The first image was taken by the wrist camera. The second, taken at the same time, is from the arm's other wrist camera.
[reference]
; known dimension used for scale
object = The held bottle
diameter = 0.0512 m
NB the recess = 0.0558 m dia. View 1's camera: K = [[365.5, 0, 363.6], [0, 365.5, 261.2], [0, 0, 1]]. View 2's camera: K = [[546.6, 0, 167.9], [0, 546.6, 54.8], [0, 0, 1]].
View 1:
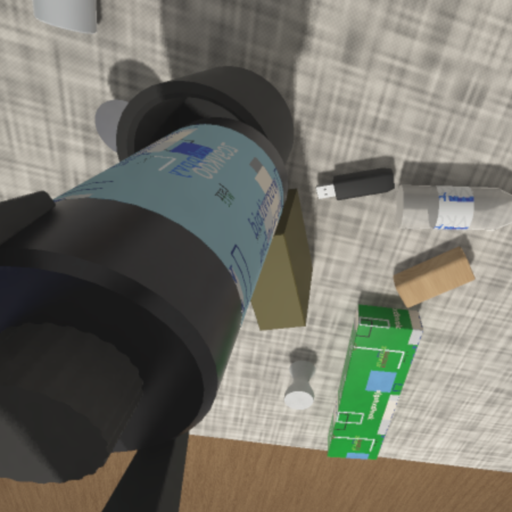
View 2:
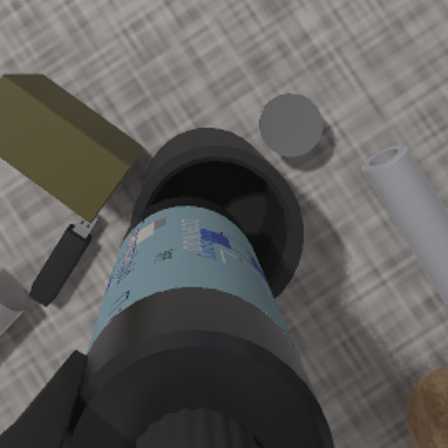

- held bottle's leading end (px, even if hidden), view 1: (229, 178)
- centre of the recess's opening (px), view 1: (198, 165)
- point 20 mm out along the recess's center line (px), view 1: (182, 180)
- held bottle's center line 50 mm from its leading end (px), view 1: (187, 229)
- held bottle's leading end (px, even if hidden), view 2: (185, 263)
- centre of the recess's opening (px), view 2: (216, 232)
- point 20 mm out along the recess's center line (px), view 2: (220, 249)
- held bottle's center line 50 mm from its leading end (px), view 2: (188, 324)
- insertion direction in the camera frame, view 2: [0.02, 0.03, 1.00]
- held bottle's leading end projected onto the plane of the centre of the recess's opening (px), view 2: (185, 256)
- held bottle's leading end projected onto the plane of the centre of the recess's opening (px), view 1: (234, 172)

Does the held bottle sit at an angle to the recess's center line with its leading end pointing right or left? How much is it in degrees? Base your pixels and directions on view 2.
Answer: left, 1 degree

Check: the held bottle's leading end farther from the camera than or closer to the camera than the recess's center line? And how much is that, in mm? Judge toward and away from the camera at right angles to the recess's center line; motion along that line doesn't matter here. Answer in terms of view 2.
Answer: farther, 8 mm

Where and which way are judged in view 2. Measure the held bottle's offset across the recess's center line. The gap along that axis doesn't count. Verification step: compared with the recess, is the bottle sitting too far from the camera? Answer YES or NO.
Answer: YES

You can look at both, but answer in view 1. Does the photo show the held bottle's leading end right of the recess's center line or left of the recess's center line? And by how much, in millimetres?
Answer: right, 15 mm

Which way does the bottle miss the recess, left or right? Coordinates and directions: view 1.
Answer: right
